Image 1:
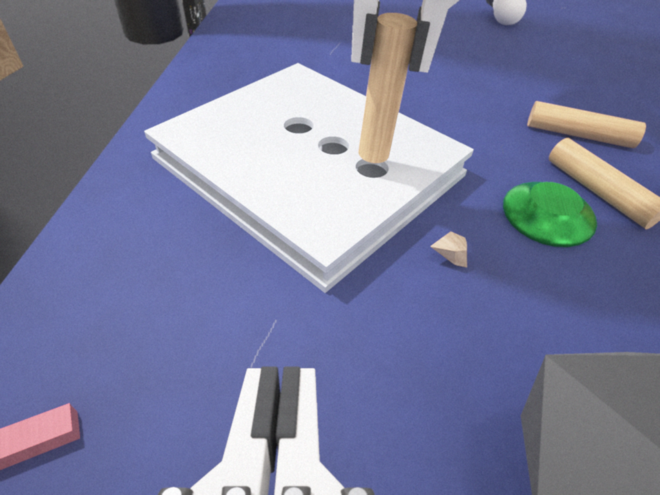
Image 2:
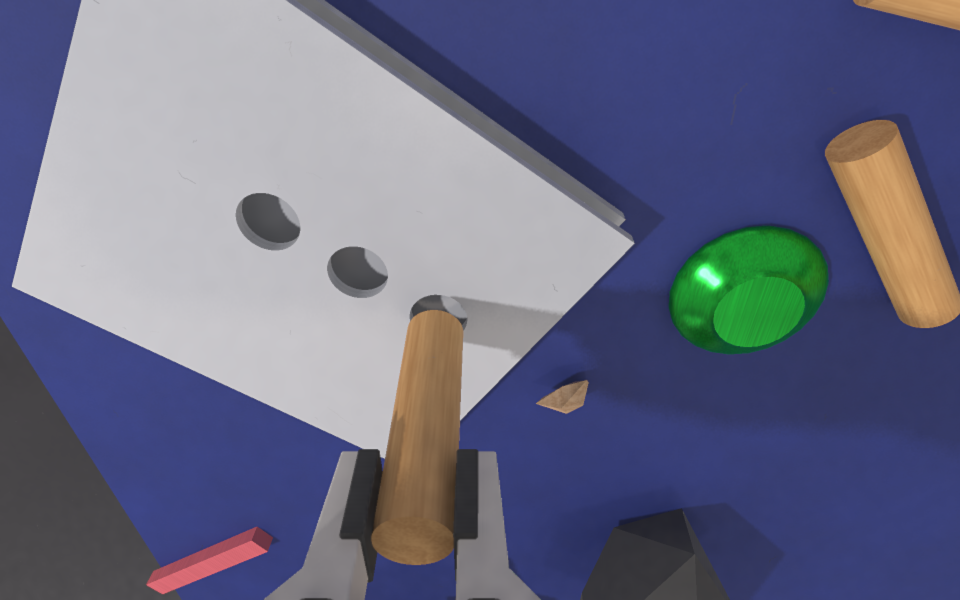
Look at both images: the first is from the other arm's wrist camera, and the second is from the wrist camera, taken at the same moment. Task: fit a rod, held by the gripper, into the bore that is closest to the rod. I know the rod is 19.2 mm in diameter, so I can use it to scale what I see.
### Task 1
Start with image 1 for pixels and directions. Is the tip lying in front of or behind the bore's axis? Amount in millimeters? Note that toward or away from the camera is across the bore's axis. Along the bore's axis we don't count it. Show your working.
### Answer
Image 1: tip at [373, 153], bore at [372, 167]
Image 2: tip at [435, 332], bore at [438, 318]
Let g be the gap along the axis, d the offset away from image 1's camera, and s the offset to the right in image 1
s ≈ 0.0 mm
In image 1 it looks 8.6 mm out along the axis: 0.8 g + 0.61 d = 8.6
In image 2 it looks 4.9 mm out along the axis: 0.6 g - 0.78 d - 0.14 s = 4.9
Solving: g = 9.8 mm, d = 1.3 mm
=> Behind, 1.3 mm
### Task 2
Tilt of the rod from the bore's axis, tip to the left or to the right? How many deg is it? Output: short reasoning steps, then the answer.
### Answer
Tip at [373, 153]
50 mm back along its center line: [387, 75]
If it were straight, that would be at [383, 74]
The difference has a component of 3.7 px to the right
At about 1.91 px/mm, that's 3.7 / 1.91 = 1.9 mm
Its tail end leans asin(1.9 / 50) = 2° that way, so its tip points to the left
=> Left, 2°
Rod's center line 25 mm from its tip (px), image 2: [430, 383]
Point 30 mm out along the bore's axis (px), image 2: [428, 375]
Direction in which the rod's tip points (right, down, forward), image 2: [0.00, -0.57, 0.82]
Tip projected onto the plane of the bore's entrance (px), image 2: [438, 315]
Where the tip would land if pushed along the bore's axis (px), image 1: [372, 166]
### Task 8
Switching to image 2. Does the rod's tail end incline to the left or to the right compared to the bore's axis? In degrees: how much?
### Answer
Right, 2°
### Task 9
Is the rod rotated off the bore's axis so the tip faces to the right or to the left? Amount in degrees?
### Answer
Left, 2°
